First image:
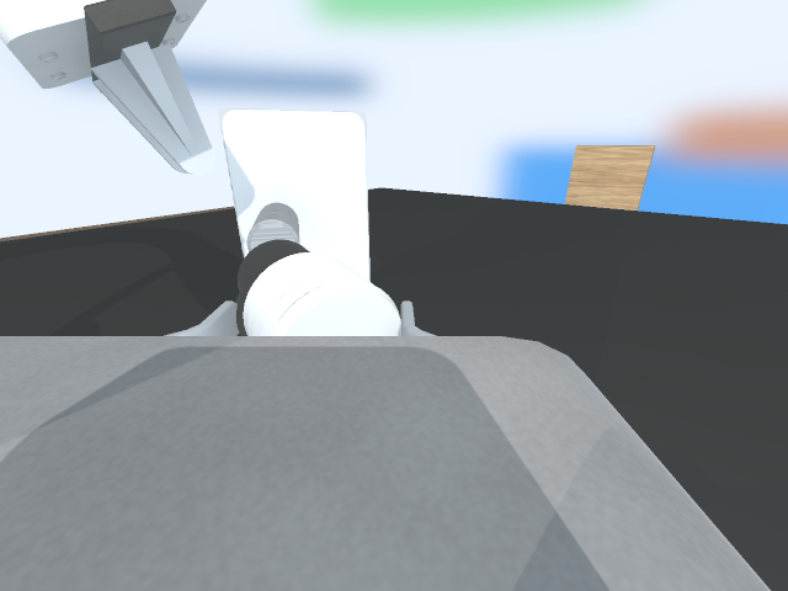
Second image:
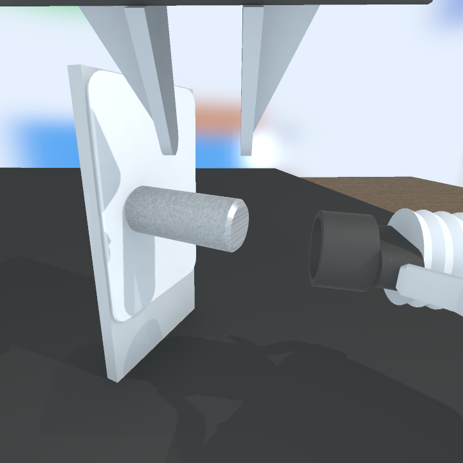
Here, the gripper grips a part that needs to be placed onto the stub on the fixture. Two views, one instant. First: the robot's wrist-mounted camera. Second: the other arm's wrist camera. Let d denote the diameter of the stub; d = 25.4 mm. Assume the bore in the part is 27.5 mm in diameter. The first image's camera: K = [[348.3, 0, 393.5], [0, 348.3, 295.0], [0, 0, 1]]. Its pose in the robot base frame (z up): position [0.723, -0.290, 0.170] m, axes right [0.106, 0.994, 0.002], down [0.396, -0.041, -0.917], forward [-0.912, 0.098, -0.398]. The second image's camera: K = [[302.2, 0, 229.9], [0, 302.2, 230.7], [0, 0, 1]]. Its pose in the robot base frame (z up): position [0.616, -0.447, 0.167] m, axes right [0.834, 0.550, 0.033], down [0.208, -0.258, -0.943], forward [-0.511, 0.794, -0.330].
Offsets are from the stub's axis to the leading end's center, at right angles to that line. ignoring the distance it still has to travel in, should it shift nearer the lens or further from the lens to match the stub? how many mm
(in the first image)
nearer the lens, 4.0 mm

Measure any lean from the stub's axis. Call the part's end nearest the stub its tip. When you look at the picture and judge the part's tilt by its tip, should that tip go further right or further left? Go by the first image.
The tip should go further right.
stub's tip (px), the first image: x=273, y=245
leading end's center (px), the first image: x=279, y=277
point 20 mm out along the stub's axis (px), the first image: x=271, y=257
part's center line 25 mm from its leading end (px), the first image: x=298, y=299
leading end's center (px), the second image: x=315, y=248
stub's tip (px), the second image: x=240, y=226
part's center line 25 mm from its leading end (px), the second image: x=374, y=253
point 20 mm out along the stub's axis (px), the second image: x=282, y=233
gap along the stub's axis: 0.0343 m
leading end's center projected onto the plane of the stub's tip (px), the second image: x=242, y=234
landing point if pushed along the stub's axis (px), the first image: x=282, y=254
